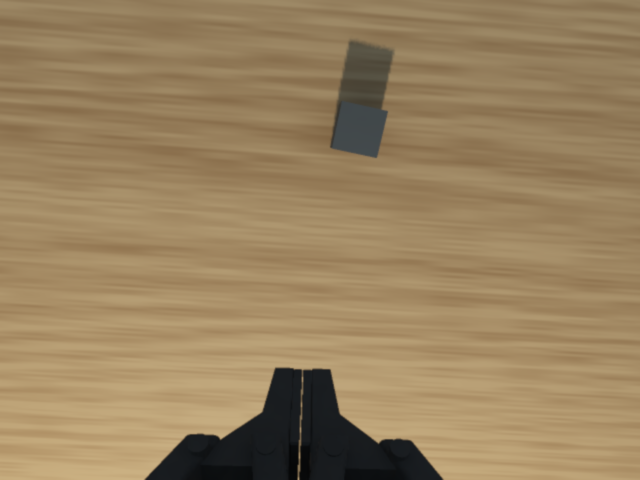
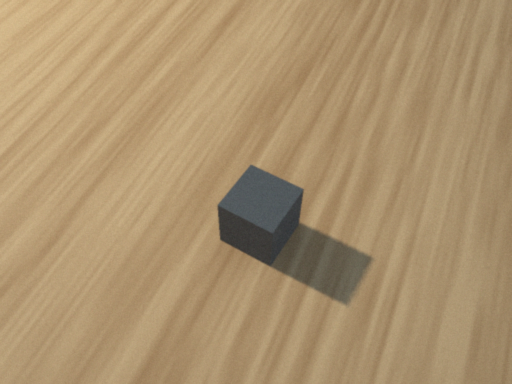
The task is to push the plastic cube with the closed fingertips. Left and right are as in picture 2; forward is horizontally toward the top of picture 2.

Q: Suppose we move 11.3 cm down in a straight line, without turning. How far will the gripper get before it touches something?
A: All the way
